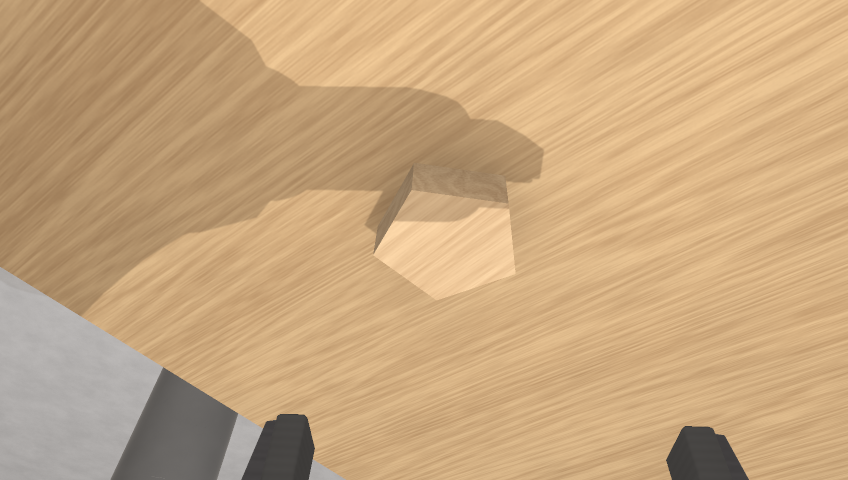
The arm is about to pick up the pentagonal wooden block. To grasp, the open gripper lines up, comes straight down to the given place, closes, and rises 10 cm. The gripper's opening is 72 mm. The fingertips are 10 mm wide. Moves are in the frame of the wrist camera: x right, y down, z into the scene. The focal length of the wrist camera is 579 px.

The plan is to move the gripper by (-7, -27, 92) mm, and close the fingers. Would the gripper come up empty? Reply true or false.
true
